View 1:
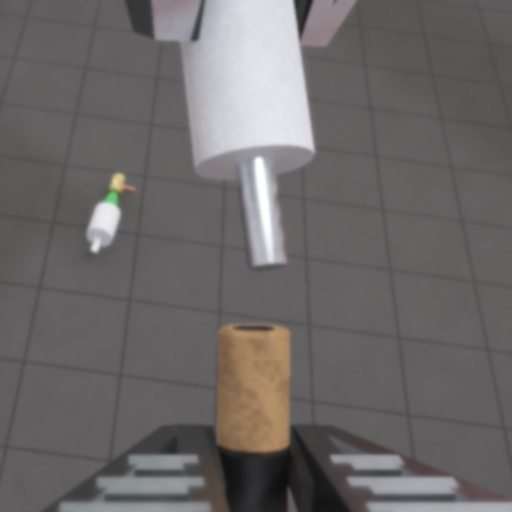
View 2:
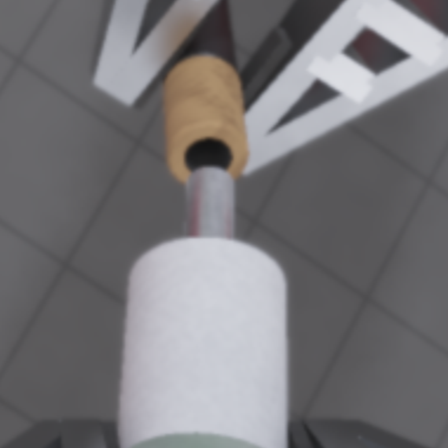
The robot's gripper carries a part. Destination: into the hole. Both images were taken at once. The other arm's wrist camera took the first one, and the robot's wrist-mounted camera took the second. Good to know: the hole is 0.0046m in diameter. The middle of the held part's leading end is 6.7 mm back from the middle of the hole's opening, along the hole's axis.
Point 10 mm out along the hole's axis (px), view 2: (213, 220)
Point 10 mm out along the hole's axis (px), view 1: (254, 235)
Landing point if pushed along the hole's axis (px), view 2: (206, 141)
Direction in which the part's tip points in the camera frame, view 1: [0.10, 0.98, -0.19]
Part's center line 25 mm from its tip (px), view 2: (202, 425)
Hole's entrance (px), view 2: (208, 157)
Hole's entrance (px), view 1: (253, 328)
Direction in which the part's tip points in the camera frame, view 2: [0.11, -0.77, 0.63]
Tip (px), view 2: (210, 182)
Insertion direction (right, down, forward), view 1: [0.00, 1.00, 0.06]
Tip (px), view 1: (267, 267)
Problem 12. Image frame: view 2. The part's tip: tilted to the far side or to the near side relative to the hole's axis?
Near side
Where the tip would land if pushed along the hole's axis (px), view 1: (267, 330)
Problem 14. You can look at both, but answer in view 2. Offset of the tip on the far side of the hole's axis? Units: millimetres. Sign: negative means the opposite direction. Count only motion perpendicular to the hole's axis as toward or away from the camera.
-1.8
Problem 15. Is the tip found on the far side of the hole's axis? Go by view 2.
No
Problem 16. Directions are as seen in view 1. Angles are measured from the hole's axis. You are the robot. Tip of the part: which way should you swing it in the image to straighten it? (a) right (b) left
b
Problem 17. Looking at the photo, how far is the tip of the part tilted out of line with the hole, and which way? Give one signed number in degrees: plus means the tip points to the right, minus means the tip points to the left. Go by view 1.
7°
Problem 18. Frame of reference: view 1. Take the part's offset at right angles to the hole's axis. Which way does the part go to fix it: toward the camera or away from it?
Away from the camera, 1.2 mm.
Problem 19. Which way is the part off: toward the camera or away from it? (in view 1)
Toward the camera, 1.2 mm.
